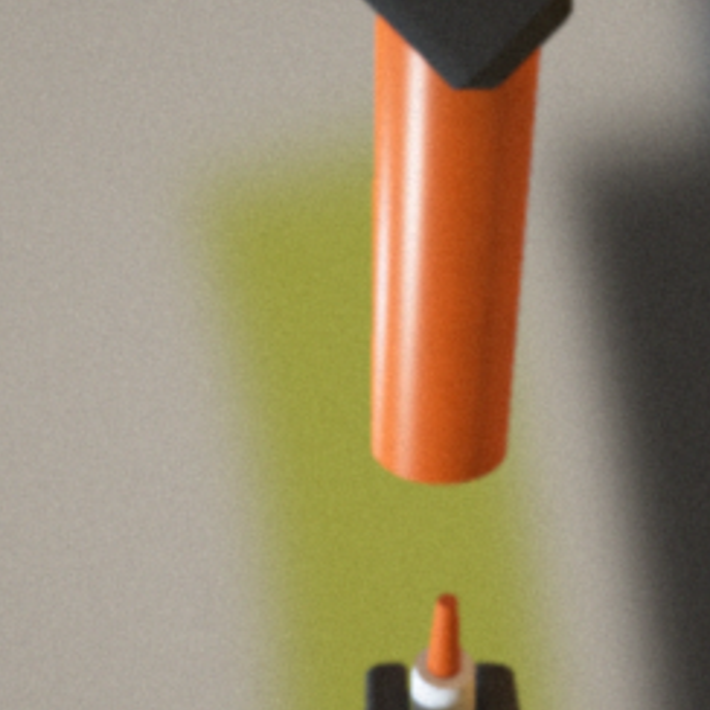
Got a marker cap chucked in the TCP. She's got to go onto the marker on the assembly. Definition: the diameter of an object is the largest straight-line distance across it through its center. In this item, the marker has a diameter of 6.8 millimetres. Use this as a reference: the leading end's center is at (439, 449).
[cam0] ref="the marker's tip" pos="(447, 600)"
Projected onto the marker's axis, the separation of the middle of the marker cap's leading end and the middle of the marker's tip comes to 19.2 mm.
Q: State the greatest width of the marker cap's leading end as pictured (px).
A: 134 px
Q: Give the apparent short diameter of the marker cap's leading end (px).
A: 71 px
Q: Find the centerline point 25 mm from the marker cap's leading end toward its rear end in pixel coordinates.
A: (453, 154)
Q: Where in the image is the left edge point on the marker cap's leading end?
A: (372, 445)
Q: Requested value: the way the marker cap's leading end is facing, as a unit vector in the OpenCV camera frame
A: [-0.01, 0.86, 0.50]
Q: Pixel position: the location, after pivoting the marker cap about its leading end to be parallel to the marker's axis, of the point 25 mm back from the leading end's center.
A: (450, 160)
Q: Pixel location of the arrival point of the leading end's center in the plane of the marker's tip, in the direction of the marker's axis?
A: (432, 616)
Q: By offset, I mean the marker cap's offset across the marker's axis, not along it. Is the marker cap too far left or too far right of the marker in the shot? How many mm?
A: Left, 1.3 mm
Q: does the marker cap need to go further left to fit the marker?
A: no
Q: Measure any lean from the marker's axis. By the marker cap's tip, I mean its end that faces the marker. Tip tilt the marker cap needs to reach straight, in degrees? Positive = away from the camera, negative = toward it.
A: +3°
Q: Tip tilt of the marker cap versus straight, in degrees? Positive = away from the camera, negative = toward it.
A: -3°
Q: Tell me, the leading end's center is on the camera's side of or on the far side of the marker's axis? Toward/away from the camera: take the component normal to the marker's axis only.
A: camera's side
